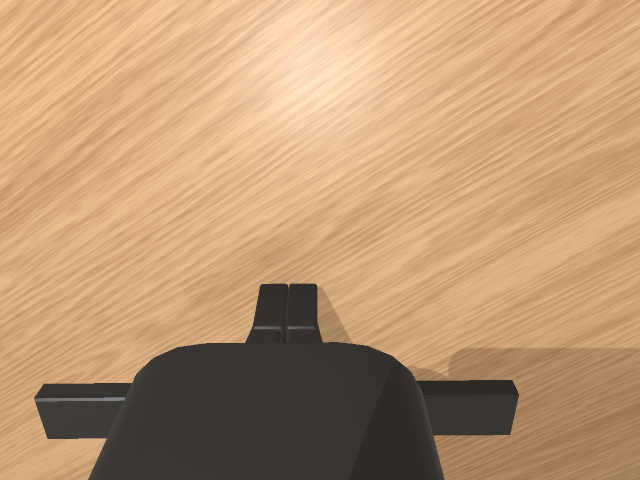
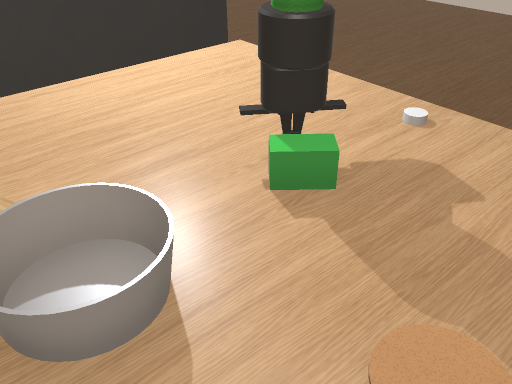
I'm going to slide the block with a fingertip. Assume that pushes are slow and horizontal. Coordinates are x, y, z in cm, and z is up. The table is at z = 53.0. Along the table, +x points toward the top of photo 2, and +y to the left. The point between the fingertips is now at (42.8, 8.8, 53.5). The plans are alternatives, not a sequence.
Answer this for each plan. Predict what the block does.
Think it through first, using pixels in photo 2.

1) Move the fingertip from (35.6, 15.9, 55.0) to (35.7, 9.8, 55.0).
Center of mass: (302, 161)
Path: (225, 171) to (285, 170)
Looking along the push, its line passes 1.5 cm right of the center of mass.
Pushing on the right turns it counterclockwise.
Answer: It slides, and turns counterclockwise by about 15° (seen from above).

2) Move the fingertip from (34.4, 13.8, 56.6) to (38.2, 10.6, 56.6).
Center of mass: (302, 161)
Path: (245, 164) to (277, 145)
Looking along the push, its line passes 2.5 cm left of the center of mass.
Pushing on the left turns it clockwise.
Answer: It slides, and turns clockwise by about 20° (seen from above).

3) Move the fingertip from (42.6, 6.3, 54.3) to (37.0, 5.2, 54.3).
Center of mass: (302, 161)
Path: (313, 145) to (330, 170)
Looking along the push, its line passes 2.8 cm left of the center of mass.
Pushing on the left turns it clockwise.
Answer: It slides, and turns clockwise by about 35° (seen from above).

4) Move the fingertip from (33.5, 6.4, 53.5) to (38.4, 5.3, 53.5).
Center of mass: (302, 161)
Path: (321, 195) to (326, 169)
Looking along the push, its line passes 2.4 cm right of the center of mass.
Pushing on the right turns it counterclockwise.
Answer: It slides, and turns counterclockwise by about 45° (seen from above).

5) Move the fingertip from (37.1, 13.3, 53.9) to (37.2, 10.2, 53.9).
Center of mass: (302, 161)
Path: (251, 173) to (281, 173)
The line of the push goes through the center of mass.
That leaves almost no lever to turn it.
Answer: It slides along with almost no turn.

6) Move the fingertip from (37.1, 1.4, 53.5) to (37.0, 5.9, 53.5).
Center of mass: (302, 161)
Path: (365, 176) to (322, 176)
Looking along the push, its line passes 0.3 cm left of the center of mass.
That leaves almost no lever to turn it.
Answer: It slides along with almost no turn.
